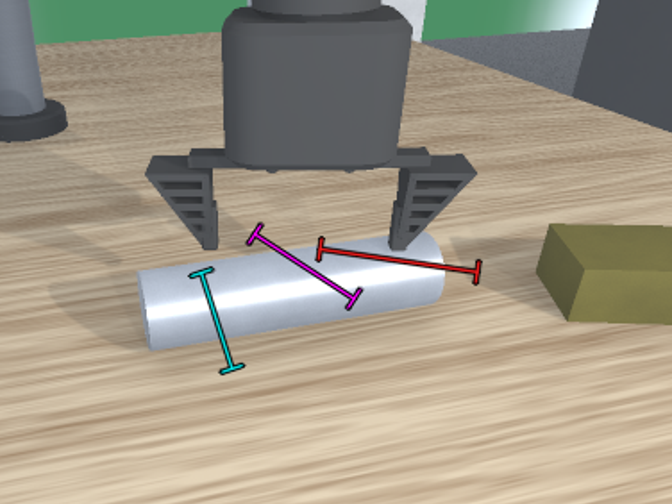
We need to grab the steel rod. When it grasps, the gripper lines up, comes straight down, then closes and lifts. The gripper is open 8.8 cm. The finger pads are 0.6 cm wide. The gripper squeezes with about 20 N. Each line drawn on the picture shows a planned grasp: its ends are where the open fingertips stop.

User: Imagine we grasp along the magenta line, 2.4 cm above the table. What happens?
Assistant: It slips out of the fingers as they lift.
